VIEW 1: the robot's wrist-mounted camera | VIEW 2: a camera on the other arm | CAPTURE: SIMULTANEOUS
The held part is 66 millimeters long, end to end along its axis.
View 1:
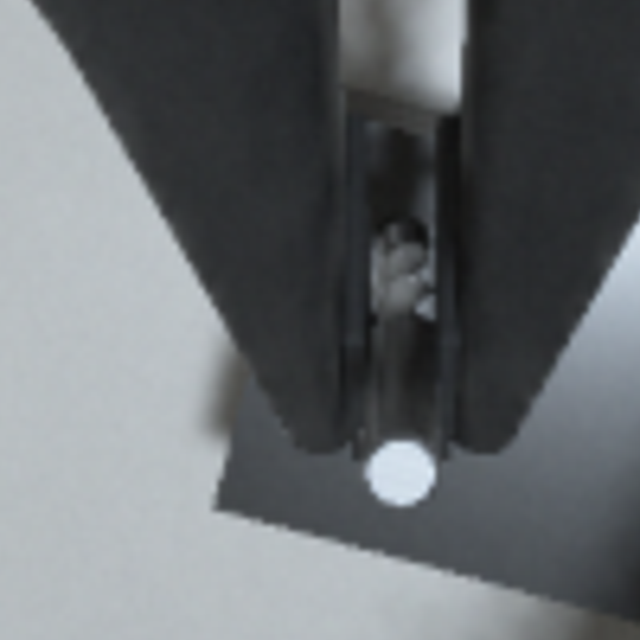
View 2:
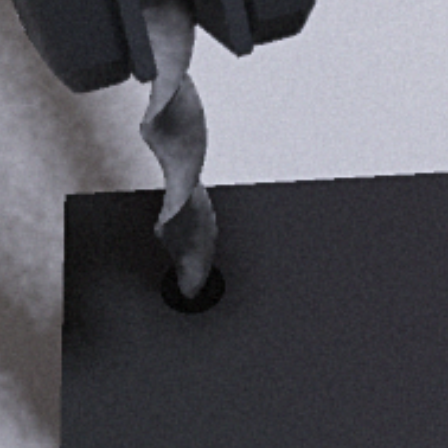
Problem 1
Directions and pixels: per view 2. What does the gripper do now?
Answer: It's lined up and straight, so slide it straight in.
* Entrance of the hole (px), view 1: (401, 241)
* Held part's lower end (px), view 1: (401, 243)
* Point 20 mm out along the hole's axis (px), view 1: (402, 290)
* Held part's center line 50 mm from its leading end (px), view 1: (401, 396)
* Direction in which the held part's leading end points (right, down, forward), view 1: [0.00, -0.24, 0.97]
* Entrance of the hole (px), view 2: (192, 286)
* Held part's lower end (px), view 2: (190, 273)
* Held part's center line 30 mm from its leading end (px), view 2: (159, 15)
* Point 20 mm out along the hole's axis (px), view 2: (173, 129)
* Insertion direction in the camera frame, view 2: [0.00, 0.58, 0.81]
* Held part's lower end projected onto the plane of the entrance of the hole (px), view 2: (191, 284)
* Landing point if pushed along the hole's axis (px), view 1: (401, 239)
